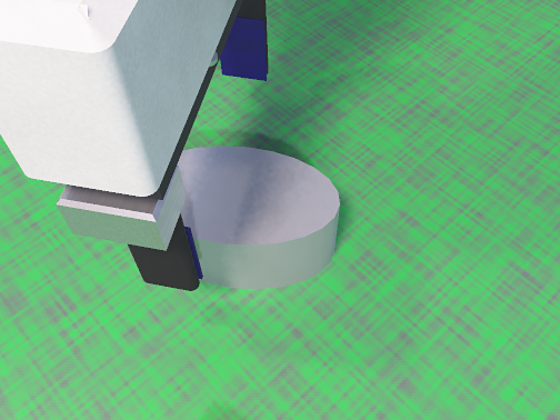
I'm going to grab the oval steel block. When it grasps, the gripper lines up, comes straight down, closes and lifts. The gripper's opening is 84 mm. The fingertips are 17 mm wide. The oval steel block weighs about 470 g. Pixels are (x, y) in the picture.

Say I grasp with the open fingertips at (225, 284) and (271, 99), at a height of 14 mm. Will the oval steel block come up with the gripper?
Yes.
